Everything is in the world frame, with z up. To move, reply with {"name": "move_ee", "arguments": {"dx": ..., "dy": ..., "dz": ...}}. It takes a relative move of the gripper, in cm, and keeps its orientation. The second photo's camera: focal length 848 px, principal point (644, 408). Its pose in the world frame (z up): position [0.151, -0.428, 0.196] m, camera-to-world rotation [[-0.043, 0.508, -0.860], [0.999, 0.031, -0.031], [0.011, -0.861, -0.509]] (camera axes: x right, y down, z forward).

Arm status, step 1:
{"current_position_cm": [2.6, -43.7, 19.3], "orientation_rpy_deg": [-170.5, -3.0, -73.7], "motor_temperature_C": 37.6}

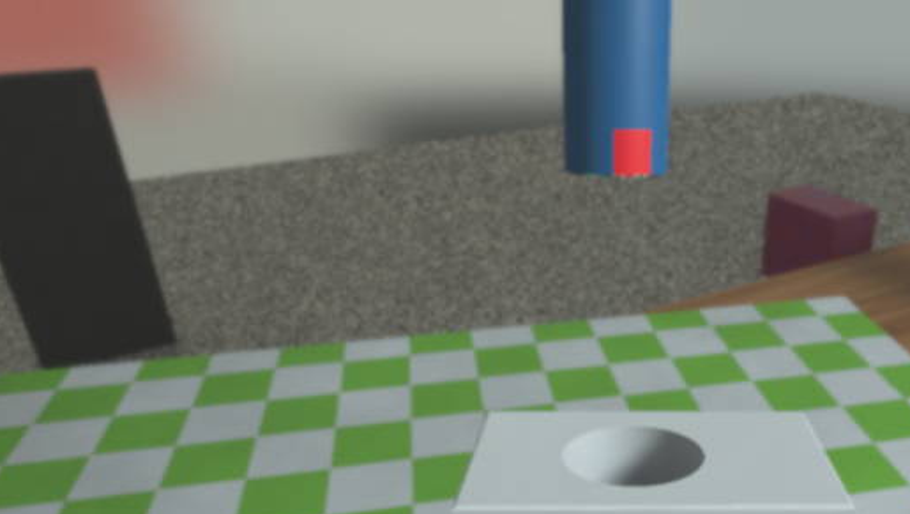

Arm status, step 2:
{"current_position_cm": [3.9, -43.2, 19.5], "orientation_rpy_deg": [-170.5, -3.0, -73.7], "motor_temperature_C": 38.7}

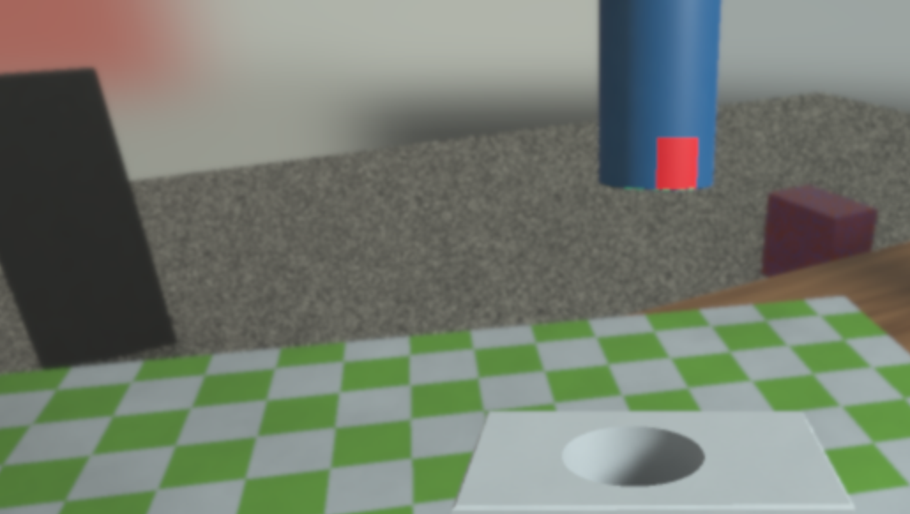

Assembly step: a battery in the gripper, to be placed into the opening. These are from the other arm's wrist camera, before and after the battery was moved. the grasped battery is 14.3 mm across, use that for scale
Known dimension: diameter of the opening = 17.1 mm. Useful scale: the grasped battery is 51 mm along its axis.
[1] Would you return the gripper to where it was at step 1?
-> {"name": "move_ee", "arguments": {"dx": -1.3, "dy": -0.5, "dz": -0.2}}
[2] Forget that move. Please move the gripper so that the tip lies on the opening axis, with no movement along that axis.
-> {"name": "move_ee", "arguments": {"dx": 1.6, "dy": -0.2, "dz": 0.2}}
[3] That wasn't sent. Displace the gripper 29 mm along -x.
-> {"name": "move_ee", "arguments": {"dx": -2.9, "dy": 0.0, "dz": 0.0}}
